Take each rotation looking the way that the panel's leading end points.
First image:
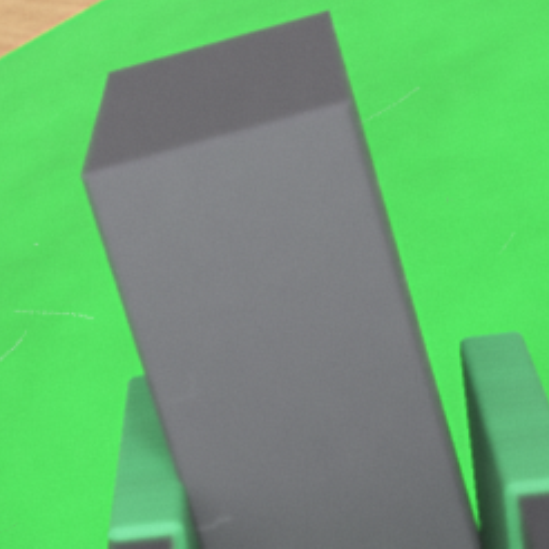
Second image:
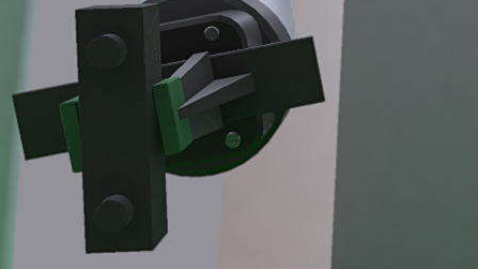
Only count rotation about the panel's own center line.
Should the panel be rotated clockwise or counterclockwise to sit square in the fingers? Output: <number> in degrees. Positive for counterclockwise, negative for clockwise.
-9
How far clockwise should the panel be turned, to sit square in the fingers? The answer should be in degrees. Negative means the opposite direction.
9
